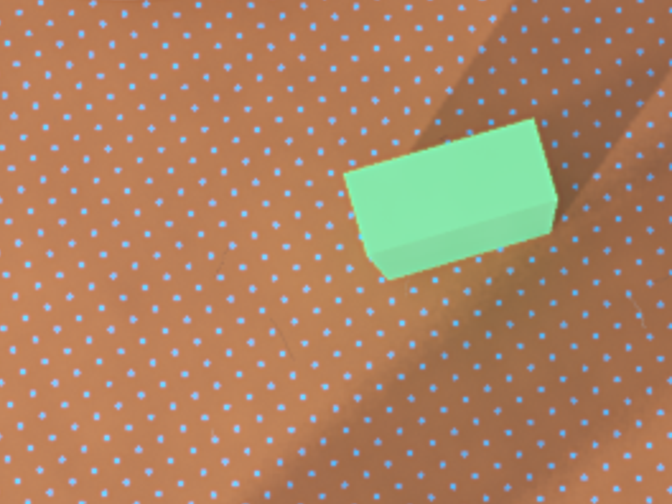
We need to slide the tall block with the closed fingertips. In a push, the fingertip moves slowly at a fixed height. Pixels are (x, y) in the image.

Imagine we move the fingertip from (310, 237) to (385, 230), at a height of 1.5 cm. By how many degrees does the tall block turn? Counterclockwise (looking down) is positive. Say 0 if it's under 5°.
0
